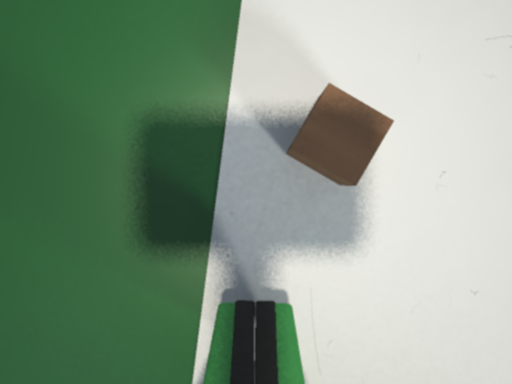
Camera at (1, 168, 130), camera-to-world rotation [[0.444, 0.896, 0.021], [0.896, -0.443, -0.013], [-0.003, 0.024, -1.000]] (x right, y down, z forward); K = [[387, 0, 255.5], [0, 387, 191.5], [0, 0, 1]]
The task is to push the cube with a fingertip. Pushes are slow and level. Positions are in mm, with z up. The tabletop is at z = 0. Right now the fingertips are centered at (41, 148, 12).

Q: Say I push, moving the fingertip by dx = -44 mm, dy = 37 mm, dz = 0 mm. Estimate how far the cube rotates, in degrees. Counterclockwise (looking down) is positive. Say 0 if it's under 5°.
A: -24

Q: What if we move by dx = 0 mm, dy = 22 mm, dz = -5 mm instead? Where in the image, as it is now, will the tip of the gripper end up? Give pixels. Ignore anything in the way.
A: (316, 291)

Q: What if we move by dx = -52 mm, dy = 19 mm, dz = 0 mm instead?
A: (234, 149)
